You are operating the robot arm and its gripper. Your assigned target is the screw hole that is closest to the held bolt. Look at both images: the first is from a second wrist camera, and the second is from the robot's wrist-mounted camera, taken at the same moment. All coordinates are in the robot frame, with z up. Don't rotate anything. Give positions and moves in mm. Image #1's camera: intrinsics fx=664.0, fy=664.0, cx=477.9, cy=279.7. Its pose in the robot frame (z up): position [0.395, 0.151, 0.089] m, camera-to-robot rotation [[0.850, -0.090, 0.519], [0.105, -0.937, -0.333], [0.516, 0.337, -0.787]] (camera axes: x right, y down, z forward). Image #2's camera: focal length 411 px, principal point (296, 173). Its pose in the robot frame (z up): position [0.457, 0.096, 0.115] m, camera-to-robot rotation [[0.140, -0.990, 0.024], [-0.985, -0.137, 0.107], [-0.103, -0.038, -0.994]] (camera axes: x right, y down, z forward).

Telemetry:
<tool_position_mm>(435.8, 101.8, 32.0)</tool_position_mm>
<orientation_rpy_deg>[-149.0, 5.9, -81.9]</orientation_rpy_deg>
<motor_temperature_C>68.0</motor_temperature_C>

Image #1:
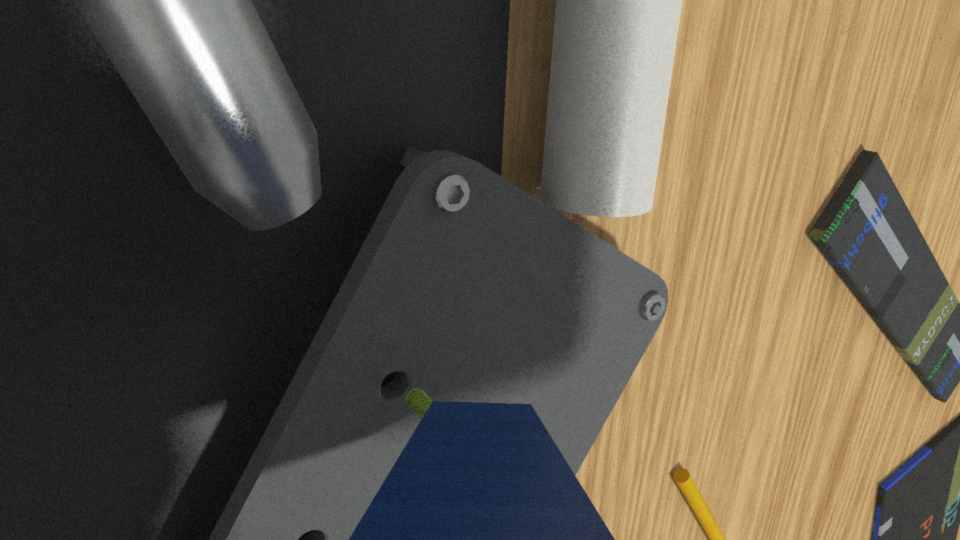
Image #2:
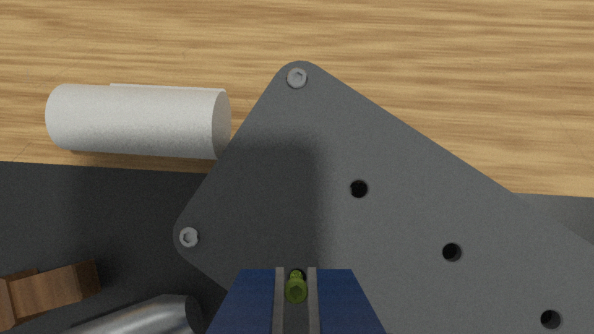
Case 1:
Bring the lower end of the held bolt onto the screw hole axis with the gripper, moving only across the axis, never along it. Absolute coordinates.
(434.6, 101.7, 32.0)
